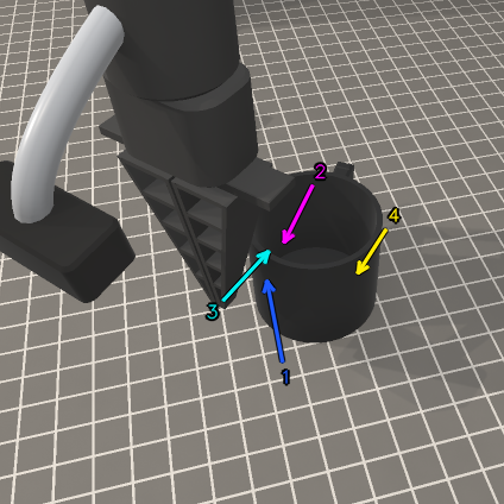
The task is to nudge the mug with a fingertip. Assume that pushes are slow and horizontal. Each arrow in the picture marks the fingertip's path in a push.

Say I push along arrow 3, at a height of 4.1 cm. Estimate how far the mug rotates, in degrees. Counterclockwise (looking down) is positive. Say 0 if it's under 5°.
-11
